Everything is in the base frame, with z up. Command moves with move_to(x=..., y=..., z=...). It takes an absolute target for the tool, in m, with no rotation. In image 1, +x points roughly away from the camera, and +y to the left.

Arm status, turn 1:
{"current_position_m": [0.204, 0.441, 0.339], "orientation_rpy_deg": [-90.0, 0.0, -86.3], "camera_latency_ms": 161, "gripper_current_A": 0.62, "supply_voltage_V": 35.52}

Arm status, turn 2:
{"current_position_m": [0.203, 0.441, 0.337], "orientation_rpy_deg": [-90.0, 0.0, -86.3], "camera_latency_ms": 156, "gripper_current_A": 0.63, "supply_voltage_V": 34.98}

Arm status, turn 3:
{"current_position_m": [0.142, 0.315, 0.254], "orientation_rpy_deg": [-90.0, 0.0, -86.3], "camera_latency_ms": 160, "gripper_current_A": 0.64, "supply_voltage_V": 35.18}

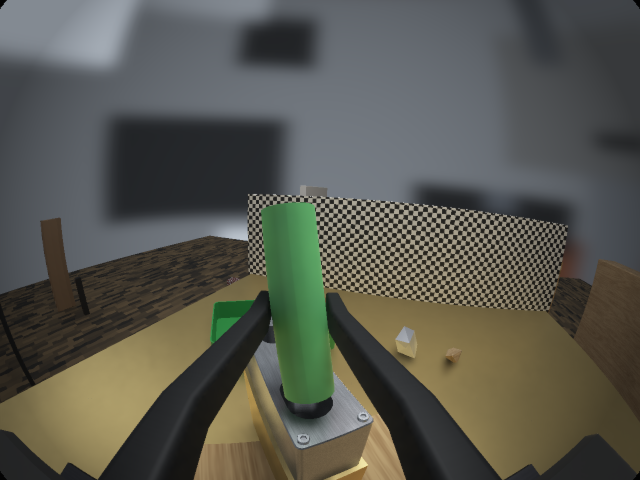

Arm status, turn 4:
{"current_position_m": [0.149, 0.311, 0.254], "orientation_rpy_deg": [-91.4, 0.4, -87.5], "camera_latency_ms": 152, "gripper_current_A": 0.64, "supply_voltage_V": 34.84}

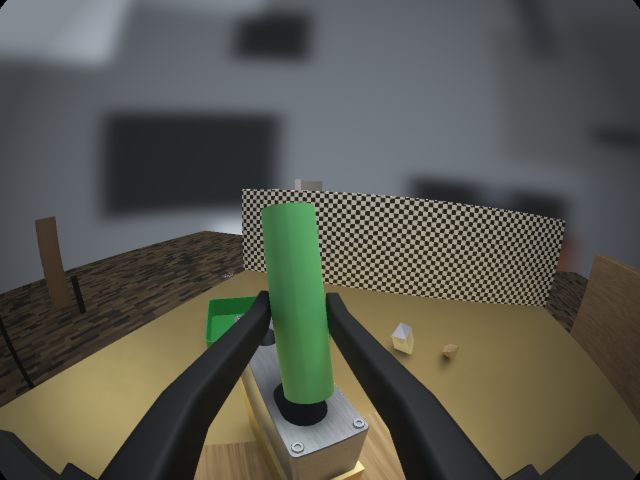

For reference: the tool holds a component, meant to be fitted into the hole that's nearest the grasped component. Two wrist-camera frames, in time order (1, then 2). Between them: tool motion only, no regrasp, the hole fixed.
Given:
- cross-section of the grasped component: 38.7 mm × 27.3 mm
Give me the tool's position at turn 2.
[0.203, 0.441, 0.337]

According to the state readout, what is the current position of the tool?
[0.149, 0.311, 0.254]

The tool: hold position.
move_to(x=0.149, y=0.311, z=0.254)
